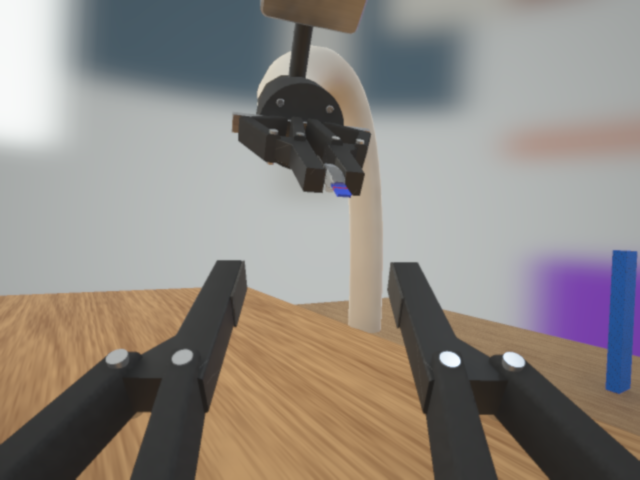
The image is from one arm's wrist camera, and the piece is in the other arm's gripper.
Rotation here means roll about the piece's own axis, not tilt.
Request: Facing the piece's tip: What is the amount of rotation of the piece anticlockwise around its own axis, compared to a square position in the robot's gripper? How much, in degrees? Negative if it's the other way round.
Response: 0
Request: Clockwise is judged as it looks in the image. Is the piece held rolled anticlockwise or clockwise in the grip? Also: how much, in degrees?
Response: 0°
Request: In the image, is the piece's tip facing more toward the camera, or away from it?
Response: Toward
